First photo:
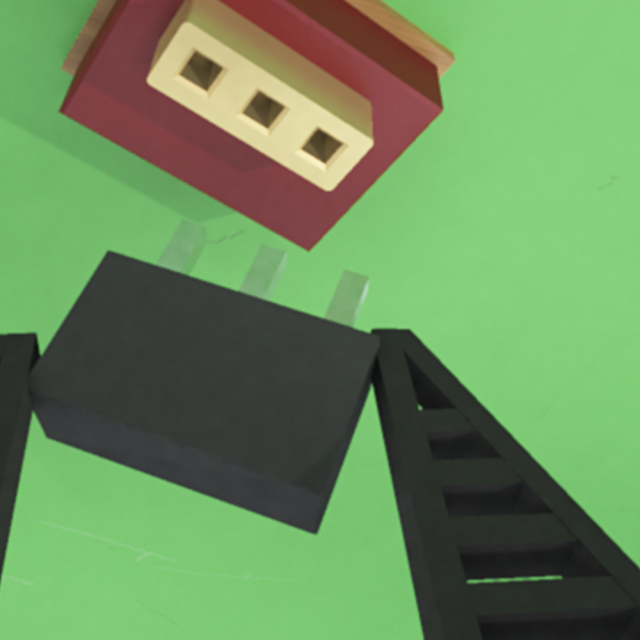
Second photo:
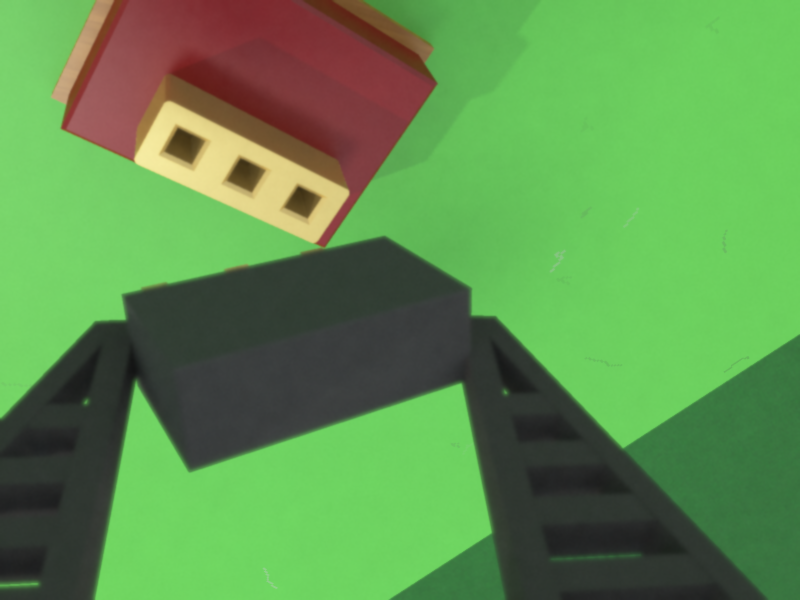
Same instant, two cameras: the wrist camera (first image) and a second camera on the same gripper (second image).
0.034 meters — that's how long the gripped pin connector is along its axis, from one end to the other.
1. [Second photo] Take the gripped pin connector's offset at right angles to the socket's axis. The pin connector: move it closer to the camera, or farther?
Farther
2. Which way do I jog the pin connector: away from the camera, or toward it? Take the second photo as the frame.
away
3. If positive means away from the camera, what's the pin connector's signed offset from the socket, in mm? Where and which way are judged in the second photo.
-1.7 mm
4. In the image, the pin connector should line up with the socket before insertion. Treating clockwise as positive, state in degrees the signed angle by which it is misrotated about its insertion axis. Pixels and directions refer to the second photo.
-31.4°
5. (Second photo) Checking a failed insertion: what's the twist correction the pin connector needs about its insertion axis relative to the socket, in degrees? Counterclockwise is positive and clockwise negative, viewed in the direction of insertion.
-31.4°
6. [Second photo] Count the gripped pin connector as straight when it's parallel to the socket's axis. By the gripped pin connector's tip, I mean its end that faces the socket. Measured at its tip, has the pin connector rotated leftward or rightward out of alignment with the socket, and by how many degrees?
Leftward, 18.3°
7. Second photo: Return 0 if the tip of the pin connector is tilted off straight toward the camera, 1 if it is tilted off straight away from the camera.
1
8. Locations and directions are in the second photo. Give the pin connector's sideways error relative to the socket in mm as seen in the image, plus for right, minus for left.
-3.6 mm
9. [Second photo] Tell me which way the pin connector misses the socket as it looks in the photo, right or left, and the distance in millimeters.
Left, 3.6 millimeters
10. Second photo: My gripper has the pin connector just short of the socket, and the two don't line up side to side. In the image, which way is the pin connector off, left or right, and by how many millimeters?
Left, 3.6 mm
